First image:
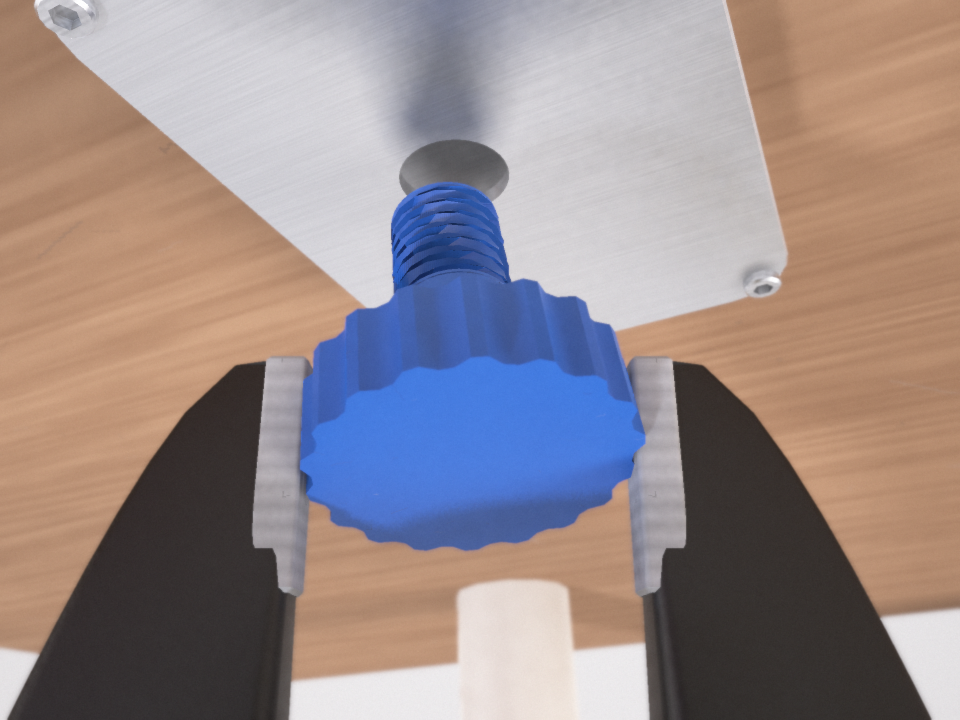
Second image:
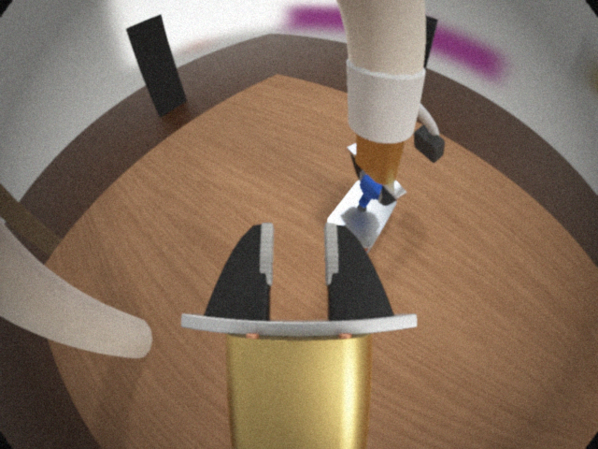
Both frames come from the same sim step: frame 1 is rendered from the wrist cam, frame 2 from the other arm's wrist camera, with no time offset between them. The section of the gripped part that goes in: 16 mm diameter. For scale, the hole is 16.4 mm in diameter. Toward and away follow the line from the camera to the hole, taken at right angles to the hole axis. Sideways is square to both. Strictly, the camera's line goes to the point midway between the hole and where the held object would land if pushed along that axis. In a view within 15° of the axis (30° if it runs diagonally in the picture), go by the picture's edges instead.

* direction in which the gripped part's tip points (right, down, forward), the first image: [-0.10, -0.76, 0.64]
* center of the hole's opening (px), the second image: [362, 207]
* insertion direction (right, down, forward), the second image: [0.02, 0.53, 0.85]
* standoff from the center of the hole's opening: 8.2 mm
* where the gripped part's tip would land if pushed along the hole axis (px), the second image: [361, 206]
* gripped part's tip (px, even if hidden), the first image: [444, 223]
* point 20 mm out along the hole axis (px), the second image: [365, 199]
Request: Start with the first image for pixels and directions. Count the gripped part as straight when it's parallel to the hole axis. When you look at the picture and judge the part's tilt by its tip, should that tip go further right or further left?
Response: The tip should go further right.
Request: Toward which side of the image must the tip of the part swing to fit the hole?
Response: Right
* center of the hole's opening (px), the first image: [454, 178]
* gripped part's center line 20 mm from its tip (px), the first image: [457, 325]
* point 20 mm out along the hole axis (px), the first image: [458, 292]
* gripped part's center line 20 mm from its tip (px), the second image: [368, 194]
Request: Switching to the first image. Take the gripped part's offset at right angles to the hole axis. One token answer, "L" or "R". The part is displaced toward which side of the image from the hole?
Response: L
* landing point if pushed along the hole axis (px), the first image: [443, 178]
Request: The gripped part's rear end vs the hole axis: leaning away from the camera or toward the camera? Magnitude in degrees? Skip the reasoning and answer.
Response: 12.5° toward
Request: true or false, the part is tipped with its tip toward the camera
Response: false
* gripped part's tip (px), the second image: [362, 203]
